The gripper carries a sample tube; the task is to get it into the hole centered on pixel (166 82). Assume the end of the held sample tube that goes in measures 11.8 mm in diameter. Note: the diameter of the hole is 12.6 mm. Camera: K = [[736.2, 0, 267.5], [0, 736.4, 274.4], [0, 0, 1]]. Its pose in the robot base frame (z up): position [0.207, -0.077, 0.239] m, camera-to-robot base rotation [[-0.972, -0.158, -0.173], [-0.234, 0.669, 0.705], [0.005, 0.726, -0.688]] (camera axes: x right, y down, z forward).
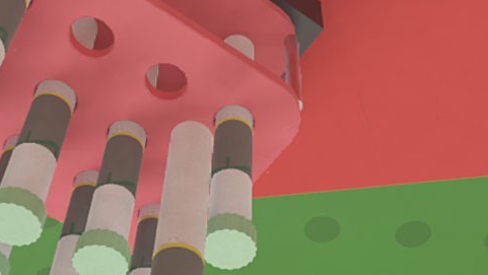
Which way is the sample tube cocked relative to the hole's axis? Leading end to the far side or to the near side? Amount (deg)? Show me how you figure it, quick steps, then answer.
If it were straight, the sample tube would be seen about 36° from end-on
It's seen about 34° from end-on
Its rear end leans 36 - 34 = 2° to the near side, so its leading end points to the far side
Answer: Far side, 2°
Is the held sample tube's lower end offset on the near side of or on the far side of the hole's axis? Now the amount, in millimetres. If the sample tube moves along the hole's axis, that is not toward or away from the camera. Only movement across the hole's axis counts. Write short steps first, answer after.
Leading end at (192, 137), hole at (166, 82)
Gap along the axis ≈ 24.0 mm
Pushed straight in, it lands at (197, 89)
Its miss has a component of 1.1 px to the far side
Scale that way ≈ 2.89 px/mm
Offset = 1.1 / 2.89 = 0.4 mm
Answer: Far side, 0.4 mm
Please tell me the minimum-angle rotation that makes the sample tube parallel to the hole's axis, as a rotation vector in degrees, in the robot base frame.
[-2, 0, 0]
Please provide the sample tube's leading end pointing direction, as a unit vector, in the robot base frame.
[0.00, 0.04, -1.00]
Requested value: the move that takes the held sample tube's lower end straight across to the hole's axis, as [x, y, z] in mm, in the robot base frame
[9.4, -0.1, 0.0]
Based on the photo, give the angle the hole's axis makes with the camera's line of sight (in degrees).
33°
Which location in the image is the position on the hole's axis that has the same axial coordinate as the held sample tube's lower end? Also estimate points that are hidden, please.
(158, 130)
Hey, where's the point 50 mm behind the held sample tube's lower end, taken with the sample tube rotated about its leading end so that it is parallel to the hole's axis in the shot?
(177, 266)
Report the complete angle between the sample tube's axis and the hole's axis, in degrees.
2°
